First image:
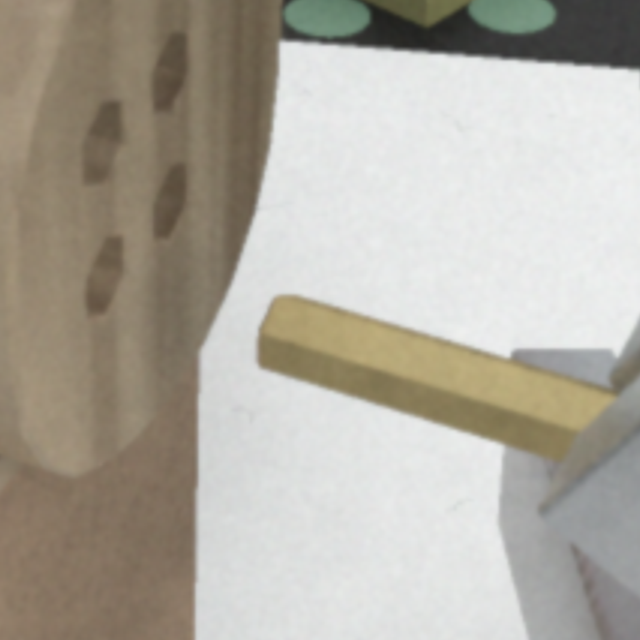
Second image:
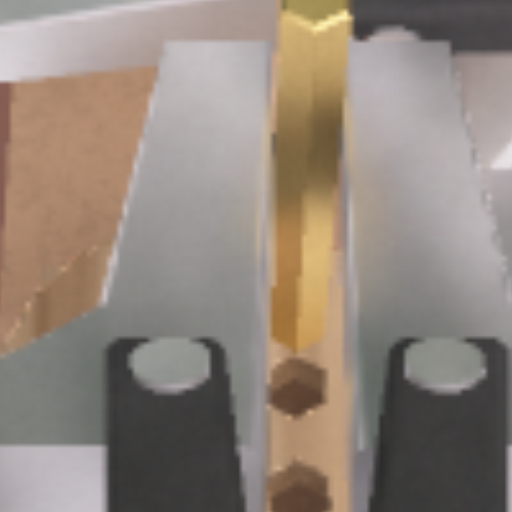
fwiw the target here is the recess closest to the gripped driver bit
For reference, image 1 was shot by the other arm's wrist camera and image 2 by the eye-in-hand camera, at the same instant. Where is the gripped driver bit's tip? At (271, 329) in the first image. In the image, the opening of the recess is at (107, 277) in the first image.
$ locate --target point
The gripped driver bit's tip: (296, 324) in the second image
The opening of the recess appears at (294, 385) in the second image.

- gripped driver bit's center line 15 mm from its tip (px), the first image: (493, 397)
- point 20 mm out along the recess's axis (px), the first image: (391, 364)
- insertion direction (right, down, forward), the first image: [-0.90, -0.28, 0.35]
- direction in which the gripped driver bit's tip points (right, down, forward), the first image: [-0.88, -0.27, 0.38]
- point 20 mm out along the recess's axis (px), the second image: (294, 279)
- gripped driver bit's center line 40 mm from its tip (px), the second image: (310, 78)
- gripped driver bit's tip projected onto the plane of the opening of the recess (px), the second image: (296, 385)
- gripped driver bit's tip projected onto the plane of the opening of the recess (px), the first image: (106, 278)
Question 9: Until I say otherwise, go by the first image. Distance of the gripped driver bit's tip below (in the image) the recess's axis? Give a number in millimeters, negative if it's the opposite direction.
0
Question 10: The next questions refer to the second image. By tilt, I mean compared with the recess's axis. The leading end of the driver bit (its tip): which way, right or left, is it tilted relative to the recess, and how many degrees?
Left, 2°
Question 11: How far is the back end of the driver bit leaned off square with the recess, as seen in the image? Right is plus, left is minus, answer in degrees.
2°
